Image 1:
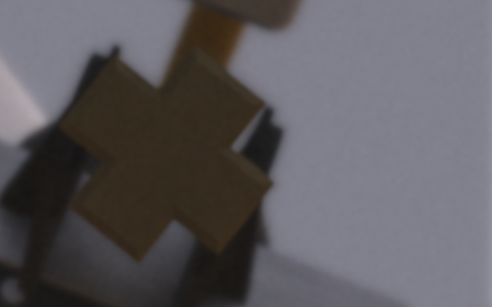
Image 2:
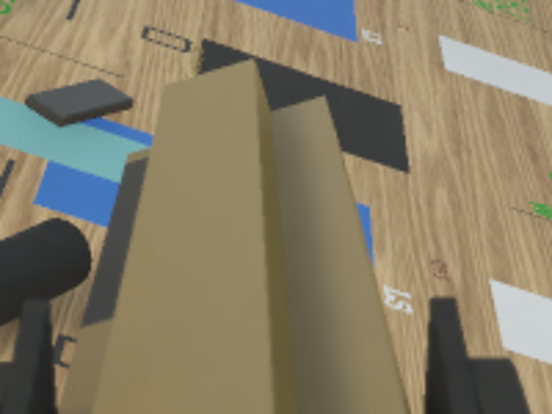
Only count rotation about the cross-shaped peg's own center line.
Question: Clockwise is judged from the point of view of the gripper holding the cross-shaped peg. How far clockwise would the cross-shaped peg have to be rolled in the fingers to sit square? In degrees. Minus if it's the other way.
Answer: 17
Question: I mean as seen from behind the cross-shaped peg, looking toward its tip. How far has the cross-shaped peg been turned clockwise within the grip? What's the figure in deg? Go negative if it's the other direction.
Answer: -17
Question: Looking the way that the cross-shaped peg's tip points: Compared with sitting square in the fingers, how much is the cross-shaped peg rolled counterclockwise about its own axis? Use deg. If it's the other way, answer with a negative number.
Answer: 17
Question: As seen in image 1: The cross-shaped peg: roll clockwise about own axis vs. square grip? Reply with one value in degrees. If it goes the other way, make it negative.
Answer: 17
